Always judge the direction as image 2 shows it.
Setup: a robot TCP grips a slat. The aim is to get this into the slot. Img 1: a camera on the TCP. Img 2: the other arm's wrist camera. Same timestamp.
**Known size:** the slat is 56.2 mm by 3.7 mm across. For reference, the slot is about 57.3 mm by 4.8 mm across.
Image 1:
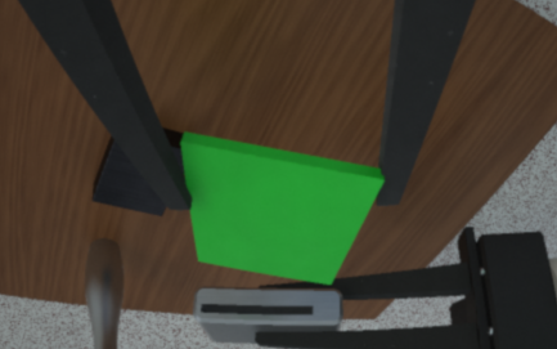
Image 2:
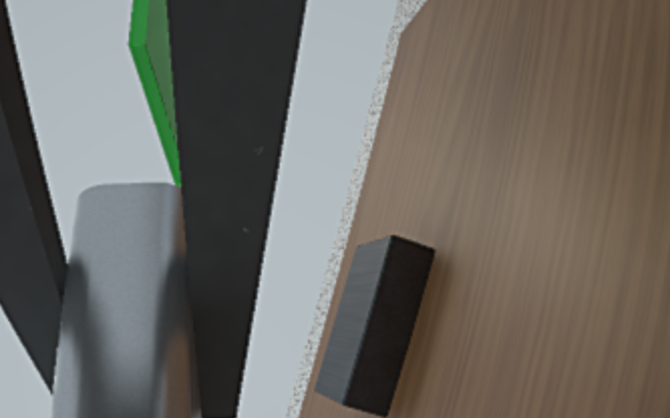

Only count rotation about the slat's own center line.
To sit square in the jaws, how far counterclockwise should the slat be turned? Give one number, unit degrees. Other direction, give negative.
-7
